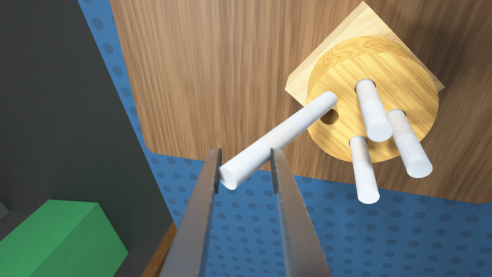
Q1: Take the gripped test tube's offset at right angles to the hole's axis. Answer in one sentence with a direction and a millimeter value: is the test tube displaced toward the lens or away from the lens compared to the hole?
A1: It is displaced 17 mm toward the lens.
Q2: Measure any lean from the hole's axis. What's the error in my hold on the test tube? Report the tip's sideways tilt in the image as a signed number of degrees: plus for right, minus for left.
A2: 25.9°
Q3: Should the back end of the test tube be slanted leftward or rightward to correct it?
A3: It should be slanted rightward.
